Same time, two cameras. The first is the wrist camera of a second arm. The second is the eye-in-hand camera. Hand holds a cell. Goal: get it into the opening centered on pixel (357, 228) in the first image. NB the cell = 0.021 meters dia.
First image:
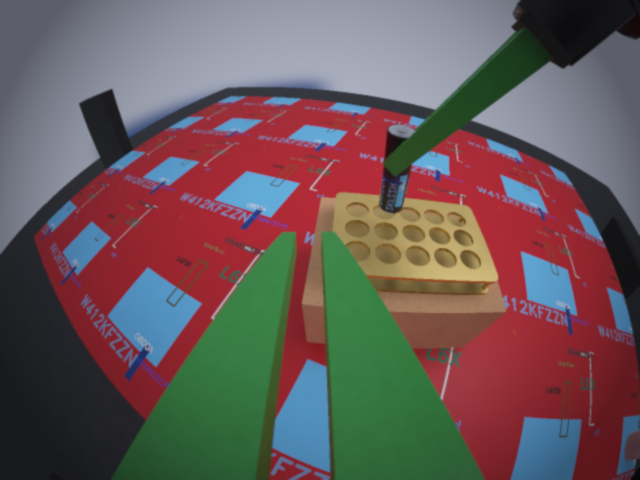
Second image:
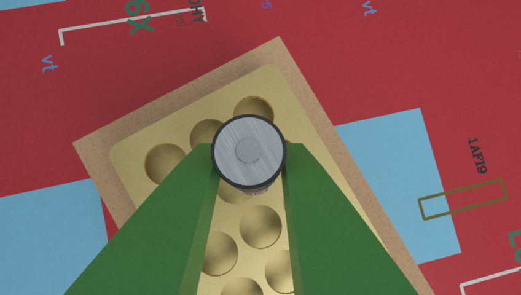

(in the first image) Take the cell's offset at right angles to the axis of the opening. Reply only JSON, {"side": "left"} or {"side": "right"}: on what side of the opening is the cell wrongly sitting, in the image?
{"side": "right"}

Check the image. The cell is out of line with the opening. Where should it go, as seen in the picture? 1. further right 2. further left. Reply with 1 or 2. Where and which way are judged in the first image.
2

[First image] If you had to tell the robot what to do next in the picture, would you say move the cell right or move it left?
I'd say move it left.

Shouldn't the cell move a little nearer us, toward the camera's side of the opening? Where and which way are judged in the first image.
Yes

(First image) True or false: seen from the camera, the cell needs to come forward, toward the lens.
True

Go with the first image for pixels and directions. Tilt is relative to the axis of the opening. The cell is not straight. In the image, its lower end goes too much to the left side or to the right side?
right

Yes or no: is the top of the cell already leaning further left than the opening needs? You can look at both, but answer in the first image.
yes

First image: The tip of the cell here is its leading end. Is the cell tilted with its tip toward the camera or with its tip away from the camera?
It's tilted 5° with its tip away from the camera.

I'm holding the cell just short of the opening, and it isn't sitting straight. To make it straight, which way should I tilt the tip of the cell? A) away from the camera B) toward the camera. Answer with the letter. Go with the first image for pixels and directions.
B
